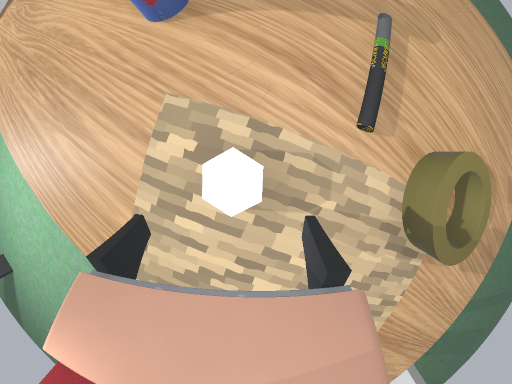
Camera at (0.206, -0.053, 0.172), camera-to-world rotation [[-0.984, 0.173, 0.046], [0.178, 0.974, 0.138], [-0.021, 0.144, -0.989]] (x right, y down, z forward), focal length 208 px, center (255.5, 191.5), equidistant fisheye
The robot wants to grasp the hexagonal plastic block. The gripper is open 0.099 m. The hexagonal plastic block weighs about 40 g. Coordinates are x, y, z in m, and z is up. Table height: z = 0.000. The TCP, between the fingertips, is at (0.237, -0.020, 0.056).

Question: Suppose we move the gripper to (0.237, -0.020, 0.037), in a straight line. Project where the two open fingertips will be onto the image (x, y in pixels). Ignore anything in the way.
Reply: (159, 217) and (298, 218)

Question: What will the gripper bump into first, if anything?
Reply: Nothing
